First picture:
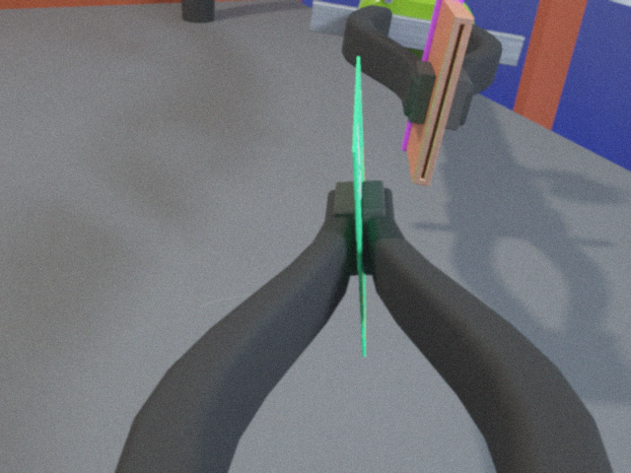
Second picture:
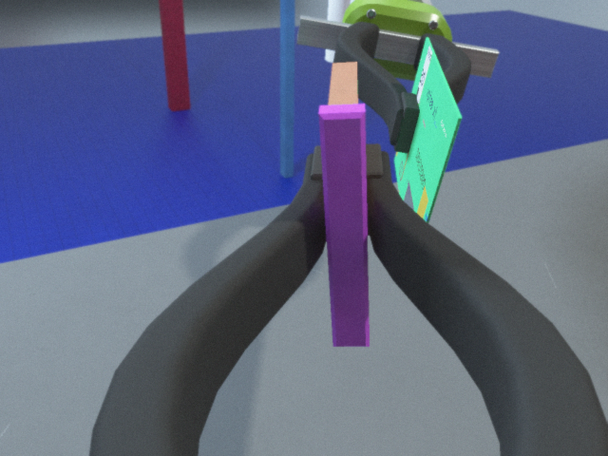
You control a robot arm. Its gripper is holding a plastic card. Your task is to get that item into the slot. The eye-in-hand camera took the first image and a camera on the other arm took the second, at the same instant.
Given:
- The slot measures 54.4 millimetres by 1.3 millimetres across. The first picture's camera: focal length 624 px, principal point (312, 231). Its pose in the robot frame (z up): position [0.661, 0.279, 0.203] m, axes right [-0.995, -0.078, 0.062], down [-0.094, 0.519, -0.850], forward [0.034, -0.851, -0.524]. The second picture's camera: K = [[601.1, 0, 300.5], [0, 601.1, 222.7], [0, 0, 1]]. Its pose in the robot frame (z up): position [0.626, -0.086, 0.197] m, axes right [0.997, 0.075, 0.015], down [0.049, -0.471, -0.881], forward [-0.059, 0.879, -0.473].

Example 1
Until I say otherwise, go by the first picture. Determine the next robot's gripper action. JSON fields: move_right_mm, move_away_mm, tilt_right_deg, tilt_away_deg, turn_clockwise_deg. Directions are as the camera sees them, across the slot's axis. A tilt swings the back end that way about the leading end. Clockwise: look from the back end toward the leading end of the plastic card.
{"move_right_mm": 28.1, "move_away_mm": -4.3, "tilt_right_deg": 0, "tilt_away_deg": 0, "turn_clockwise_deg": 13}
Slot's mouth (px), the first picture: (441, 106)
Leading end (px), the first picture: (361, 135)
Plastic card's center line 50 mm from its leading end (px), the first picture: (360, 196)
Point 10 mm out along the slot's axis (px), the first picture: (444, 116)
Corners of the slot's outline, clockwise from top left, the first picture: (459, 27), (463, 28), (424, 177), (421, 176)
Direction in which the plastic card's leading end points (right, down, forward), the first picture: [0.07, -0.47, 0.88]
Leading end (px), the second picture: (433, 202)
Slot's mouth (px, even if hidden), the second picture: (348, 165)
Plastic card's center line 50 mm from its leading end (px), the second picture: (418, 136)
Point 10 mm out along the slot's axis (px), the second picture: (348, 151)
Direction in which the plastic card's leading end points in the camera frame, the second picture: [-0.07, 0.52, -0.85]
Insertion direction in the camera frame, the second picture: [-0.08, 0.51, -0.85]
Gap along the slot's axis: 2.0 mm
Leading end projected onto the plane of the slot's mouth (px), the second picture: (434, 205)
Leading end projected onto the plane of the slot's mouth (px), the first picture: (361, 133)
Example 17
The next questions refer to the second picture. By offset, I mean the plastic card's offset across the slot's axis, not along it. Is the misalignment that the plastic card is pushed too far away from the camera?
Yes
